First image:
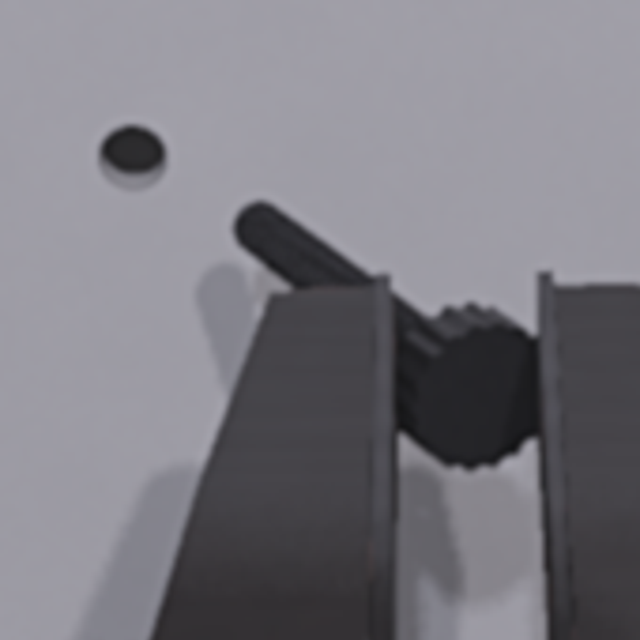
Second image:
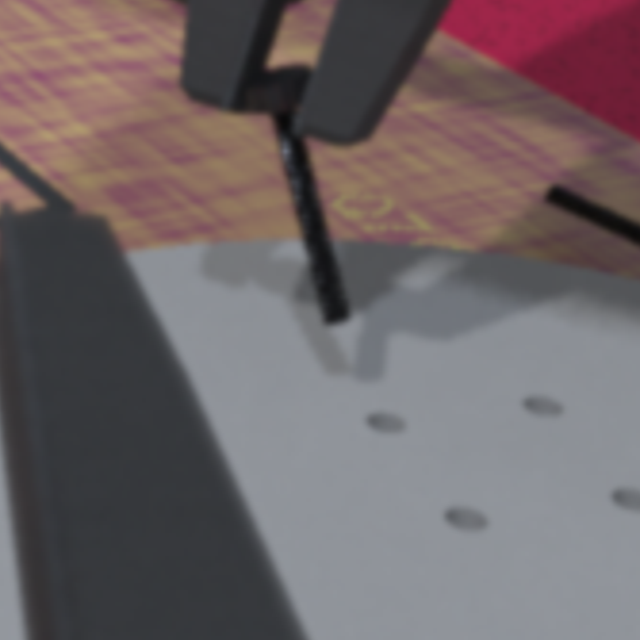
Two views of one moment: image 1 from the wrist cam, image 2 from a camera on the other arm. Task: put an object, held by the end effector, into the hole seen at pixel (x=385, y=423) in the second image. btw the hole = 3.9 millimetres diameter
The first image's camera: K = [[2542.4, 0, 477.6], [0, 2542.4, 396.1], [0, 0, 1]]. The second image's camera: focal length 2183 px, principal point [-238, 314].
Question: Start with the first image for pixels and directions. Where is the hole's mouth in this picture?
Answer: [133, 158]
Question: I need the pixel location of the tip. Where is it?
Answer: [256, 225]
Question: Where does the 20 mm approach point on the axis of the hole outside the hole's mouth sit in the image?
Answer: [122, 282]
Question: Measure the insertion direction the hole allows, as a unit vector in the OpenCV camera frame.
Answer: [-0.10, -0.39, 0.92]
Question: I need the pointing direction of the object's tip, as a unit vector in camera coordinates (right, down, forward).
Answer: [-0.46, -0.35, 0.82]
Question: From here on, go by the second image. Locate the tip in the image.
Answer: [337, 320]
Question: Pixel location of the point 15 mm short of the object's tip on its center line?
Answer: [301, 180]
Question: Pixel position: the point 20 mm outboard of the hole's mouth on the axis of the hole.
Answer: [416, 245]
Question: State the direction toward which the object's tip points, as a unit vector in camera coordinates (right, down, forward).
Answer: [0.31, 0.91, 0.28]
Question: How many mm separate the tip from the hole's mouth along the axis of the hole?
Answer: 9.3 mm
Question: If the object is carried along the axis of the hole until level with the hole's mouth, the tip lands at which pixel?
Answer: [325, 400]
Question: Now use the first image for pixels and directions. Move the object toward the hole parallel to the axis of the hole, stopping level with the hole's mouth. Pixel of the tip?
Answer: [253, 171]
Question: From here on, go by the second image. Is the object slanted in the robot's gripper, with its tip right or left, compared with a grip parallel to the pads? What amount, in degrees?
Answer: 27° right
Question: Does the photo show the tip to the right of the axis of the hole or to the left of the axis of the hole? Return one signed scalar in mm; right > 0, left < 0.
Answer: -6.2
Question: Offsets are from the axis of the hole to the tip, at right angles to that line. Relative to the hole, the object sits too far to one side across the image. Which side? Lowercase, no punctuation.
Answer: left
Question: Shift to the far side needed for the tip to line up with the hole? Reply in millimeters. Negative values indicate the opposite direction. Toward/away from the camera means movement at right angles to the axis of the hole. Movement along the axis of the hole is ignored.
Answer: -2.6
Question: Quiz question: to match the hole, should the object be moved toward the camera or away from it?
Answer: Toward it
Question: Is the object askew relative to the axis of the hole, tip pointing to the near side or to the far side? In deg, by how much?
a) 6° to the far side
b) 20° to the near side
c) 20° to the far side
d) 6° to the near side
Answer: d
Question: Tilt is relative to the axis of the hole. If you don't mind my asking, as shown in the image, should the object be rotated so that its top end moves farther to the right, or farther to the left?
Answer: Its top end should move 21° farther to the right.
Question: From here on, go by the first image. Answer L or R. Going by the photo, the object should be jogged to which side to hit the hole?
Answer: L
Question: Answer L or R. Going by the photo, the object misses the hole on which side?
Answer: R
